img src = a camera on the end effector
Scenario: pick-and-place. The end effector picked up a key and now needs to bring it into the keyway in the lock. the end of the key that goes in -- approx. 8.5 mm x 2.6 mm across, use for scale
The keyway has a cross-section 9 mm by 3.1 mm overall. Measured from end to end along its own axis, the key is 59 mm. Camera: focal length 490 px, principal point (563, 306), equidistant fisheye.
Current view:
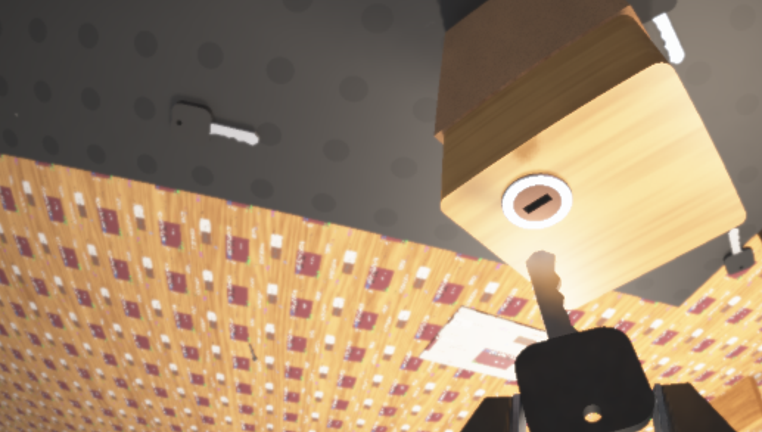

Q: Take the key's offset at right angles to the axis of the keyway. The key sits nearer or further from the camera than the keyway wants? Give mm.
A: Further, 6 mm.
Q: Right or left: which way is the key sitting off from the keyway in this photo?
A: left
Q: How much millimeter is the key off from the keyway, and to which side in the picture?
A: 2 mm to the left
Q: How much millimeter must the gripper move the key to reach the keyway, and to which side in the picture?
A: 2 mm to the right
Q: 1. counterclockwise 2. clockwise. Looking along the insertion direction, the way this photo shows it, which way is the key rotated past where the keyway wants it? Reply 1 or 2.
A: 2
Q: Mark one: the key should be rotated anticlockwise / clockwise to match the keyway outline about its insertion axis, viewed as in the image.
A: anticlockwise
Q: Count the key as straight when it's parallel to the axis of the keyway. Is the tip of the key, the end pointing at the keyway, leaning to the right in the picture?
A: No
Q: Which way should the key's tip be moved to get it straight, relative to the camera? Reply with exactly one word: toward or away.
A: toward
